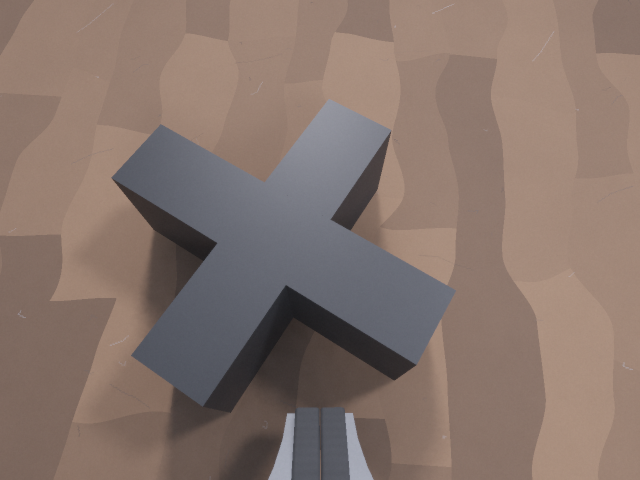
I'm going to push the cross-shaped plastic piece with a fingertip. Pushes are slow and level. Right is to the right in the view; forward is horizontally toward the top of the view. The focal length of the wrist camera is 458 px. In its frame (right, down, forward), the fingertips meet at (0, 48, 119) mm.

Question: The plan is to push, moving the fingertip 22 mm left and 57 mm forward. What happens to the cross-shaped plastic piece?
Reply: It slides, and turns clockwise by about 20° (seen from above).

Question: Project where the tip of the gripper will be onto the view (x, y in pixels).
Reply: (250, 223)

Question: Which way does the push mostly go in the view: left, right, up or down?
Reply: up

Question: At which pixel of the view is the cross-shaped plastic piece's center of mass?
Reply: (280, 255)
